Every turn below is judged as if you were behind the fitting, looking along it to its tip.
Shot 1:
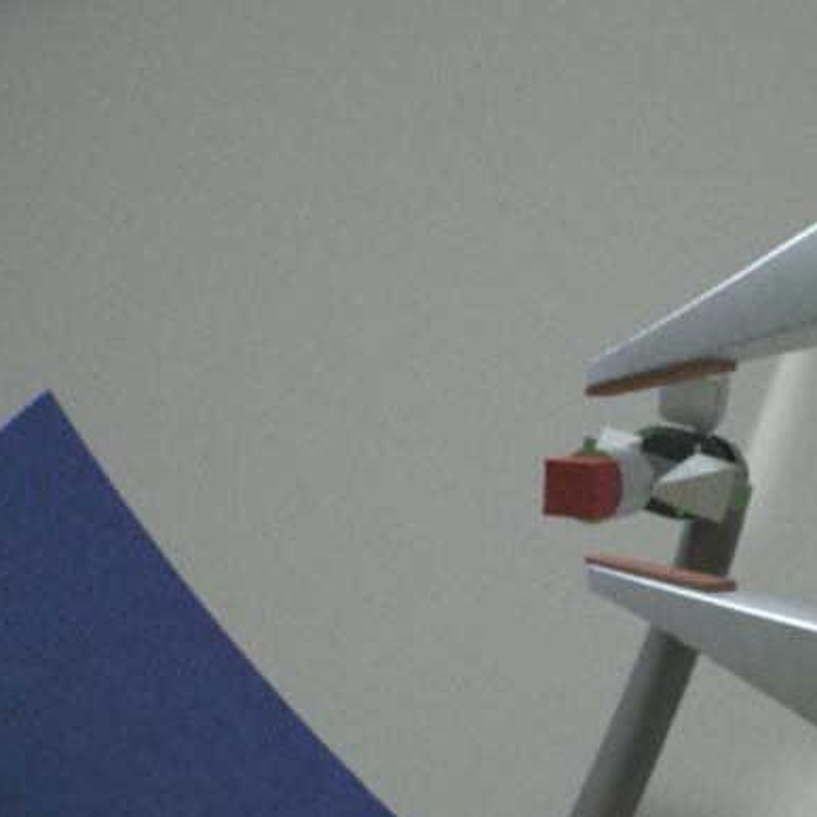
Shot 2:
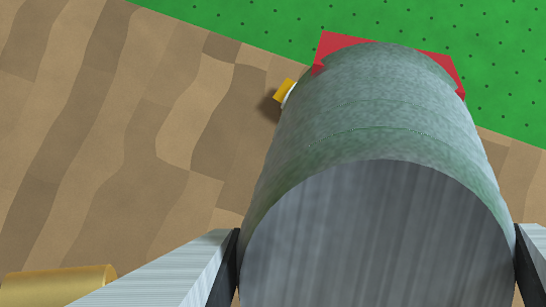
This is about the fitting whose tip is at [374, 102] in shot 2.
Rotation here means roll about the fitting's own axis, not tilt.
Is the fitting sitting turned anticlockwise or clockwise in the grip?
Clockwise

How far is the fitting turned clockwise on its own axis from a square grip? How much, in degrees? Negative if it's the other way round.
12
